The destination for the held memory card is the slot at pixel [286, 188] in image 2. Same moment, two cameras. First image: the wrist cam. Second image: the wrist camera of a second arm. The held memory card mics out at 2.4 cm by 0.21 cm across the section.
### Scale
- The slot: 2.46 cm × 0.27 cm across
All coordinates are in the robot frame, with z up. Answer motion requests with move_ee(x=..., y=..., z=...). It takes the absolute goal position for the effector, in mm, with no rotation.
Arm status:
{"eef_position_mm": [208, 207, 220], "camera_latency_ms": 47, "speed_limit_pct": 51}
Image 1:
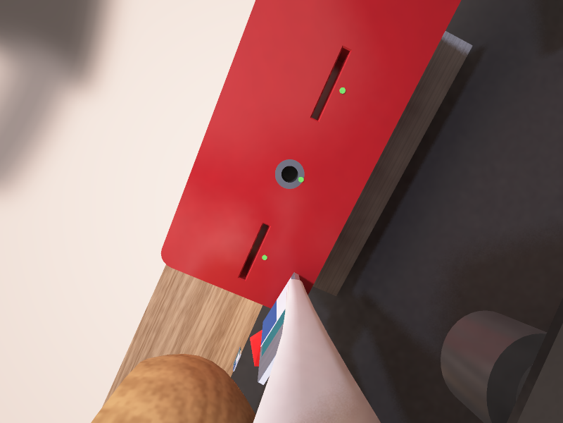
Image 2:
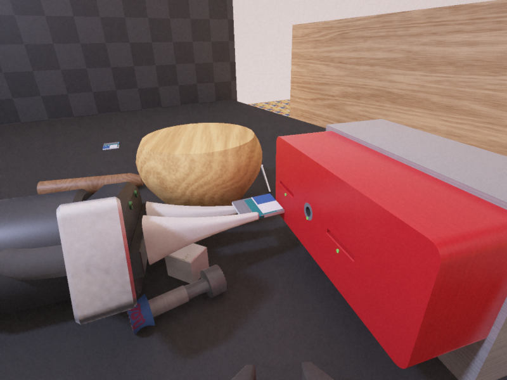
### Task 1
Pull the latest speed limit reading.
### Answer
51%
